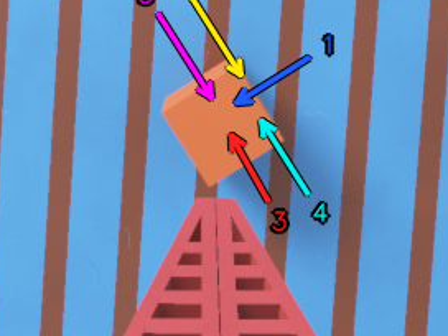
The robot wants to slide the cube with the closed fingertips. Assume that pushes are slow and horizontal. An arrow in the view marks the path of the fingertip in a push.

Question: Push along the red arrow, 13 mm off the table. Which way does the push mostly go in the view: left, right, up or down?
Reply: up

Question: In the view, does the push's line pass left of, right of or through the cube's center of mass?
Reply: Through it

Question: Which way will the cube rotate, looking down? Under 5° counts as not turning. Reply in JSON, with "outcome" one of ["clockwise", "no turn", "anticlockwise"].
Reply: {"outcome": "no turn"}
